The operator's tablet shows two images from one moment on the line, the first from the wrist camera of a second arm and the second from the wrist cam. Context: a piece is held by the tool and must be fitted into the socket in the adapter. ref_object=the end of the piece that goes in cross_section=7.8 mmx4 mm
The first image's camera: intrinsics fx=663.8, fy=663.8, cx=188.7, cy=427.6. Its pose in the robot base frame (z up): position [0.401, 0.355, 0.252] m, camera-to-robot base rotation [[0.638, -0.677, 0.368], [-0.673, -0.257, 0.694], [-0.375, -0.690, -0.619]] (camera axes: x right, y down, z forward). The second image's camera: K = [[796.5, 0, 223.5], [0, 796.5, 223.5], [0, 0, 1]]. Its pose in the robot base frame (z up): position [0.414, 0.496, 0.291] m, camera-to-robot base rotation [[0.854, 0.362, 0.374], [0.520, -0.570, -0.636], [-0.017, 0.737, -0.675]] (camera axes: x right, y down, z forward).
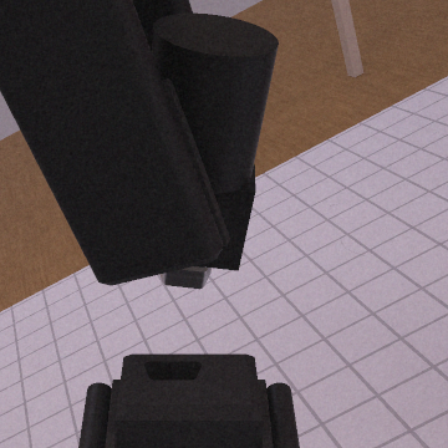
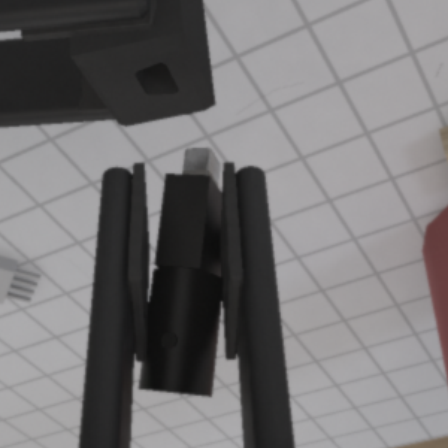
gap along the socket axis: 12.5 mm

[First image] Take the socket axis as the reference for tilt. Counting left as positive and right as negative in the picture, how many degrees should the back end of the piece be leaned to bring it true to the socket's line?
6°

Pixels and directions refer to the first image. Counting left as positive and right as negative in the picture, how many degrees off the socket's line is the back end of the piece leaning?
-6°

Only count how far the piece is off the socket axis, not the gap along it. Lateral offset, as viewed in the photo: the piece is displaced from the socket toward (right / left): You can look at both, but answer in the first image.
Right
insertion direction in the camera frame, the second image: [-0.11, -0.92, 0.36]
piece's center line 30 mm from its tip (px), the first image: [212, 64]
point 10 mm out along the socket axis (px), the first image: [171, 312]
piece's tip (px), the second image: [202, 155]
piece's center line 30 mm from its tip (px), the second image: [178, 369]
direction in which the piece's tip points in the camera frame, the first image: [-0.11, 0.60, 0.79]
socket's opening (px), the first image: [172, 370]
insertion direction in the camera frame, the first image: [0.00, 0.78, 0.63]
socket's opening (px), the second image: [156, 81]

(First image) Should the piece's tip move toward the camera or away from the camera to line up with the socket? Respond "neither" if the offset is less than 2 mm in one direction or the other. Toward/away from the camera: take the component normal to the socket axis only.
toward

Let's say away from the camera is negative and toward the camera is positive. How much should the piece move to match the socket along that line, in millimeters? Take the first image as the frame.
+5.3 mm

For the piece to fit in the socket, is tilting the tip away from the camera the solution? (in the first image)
No

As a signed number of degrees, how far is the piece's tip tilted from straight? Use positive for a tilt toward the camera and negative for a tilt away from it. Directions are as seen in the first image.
-14°
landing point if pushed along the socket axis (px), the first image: [184, 351]
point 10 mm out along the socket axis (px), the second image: [162, 141]
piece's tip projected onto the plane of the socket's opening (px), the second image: [194, 79]
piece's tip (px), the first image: [183, 278]

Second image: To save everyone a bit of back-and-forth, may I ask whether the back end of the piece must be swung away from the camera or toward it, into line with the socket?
Toward

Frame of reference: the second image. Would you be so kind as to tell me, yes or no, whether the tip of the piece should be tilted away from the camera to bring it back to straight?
Yes
